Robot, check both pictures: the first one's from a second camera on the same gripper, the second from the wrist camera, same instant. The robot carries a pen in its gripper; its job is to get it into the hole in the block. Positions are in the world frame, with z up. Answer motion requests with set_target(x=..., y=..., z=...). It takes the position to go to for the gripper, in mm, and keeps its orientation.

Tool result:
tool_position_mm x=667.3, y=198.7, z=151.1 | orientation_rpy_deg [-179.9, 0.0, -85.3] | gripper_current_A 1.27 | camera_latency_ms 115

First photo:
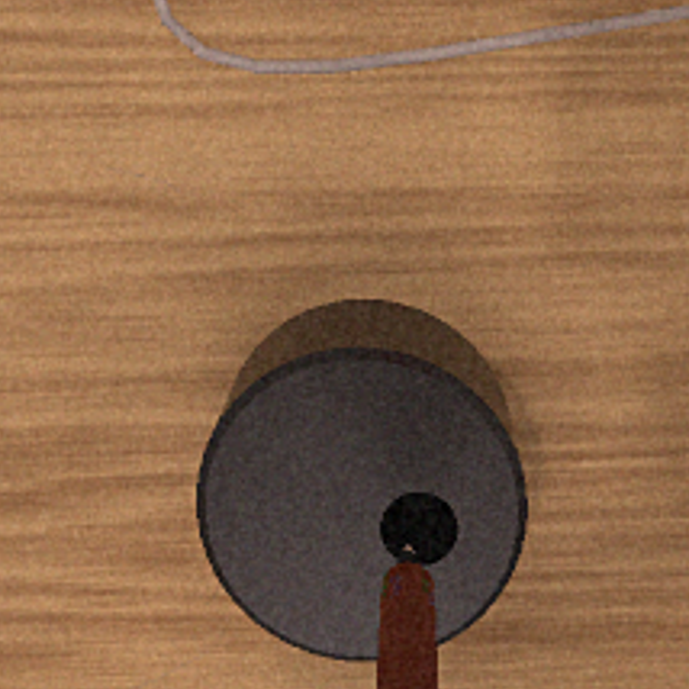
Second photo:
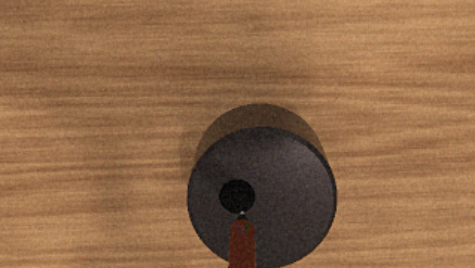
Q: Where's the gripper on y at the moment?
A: 198.7
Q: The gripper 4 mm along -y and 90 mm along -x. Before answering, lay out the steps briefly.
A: Now at x=667.3, y=198.7, z=151.1
Move by x=-90.0, y=-4.0, z=0.0
x: 667.3 - 90.0 = 577.3
y: 198.7 - 4.0 = 194.7
z: 151.1 + 0.0 = 151.1
Answer: set_target(x=577.3, y=194.7, z=151.1)
